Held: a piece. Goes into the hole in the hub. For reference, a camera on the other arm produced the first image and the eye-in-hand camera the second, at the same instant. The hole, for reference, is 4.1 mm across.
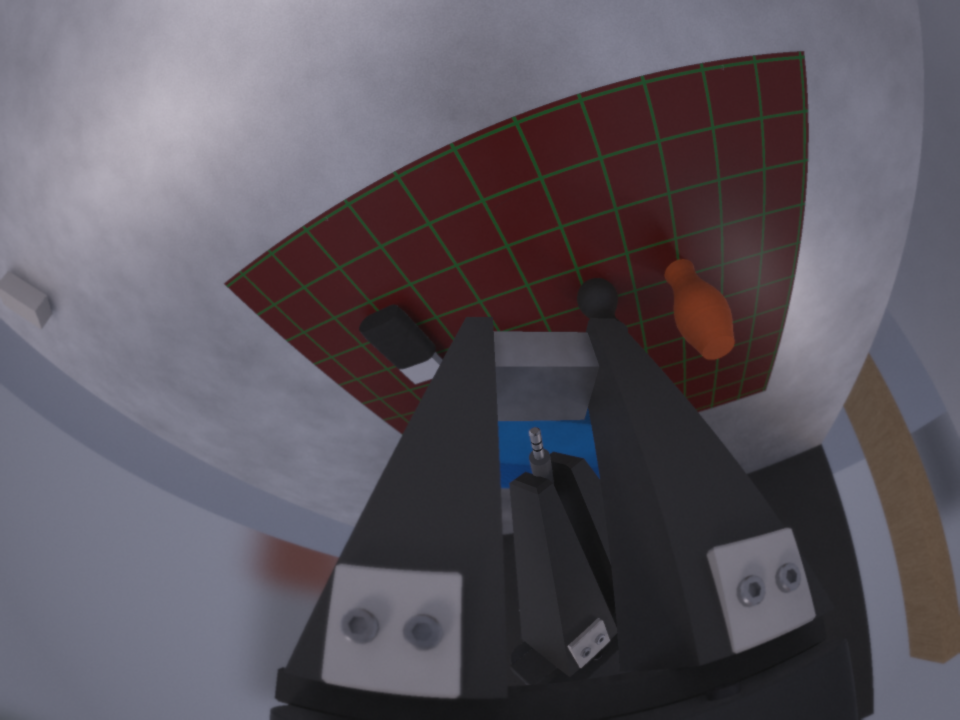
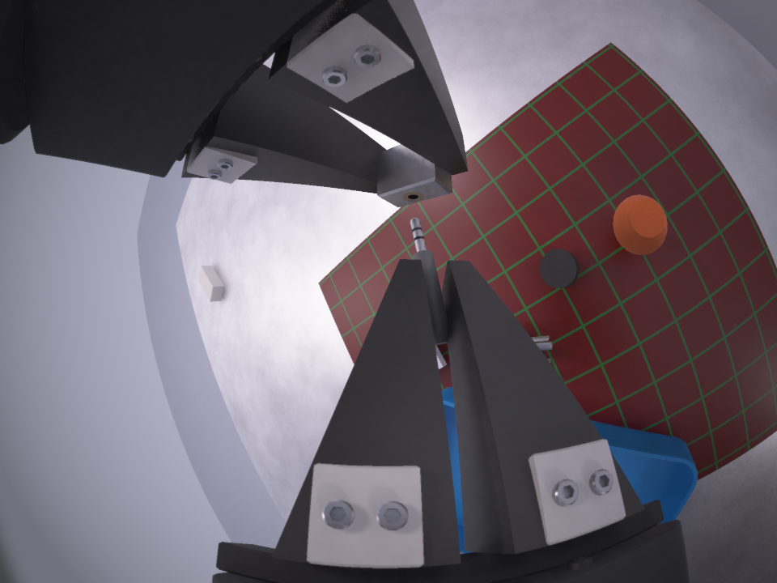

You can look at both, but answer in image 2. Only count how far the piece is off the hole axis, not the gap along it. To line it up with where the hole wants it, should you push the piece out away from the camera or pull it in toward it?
Push out
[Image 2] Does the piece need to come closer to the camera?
No.
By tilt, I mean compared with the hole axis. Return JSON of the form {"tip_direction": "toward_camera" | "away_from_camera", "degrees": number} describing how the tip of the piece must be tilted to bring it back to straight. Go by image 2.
{"tip_direction": "toward_camera", "degrees": 8}
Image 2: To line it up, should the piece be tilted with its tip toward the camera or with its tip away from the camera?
Tilt it 8° with its tip toward the camera.
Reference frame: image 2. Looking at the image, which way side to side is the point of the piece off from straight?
Left
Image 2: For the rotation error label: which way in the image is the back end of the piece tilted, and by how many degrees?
Right, 10°
